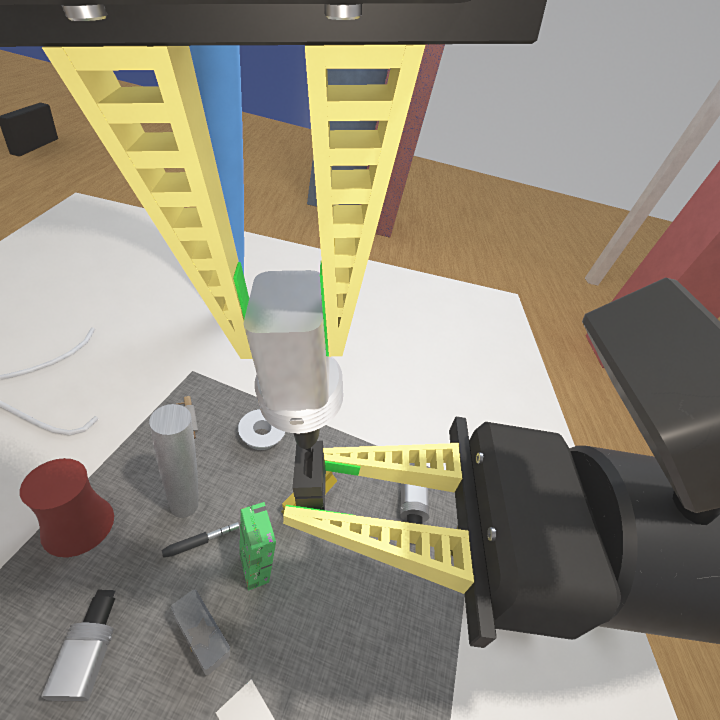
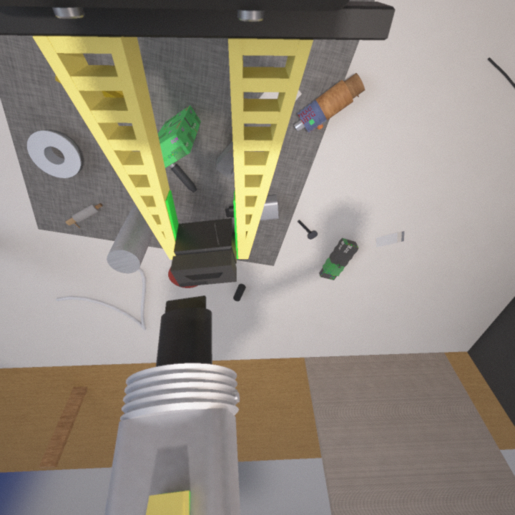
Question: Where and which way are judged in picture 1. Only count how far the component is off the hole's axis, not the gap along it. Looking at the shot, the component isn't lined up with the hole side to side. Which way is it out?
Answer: Right
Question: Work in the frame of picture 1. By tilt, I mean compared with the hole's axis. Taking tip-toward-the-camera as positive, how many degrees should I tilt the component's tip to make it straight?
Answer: 3 degrees
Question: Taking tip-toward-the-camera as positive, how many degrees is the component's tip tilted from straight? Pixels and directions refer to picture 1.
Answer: -3 degrees
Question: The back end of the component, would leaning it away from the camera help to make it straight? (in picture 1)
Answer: Yes
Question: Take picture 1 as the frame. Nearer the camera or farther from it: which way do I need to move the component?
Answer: Nearer the camera.
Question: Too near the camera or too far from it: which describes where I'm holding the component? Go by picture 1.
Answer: Too far from it.
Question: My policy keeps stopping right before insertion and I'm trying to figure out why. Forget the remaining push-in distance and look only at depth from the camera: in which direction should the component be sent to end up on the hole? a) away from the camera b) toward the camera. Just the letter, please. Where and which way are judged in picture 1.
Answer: b
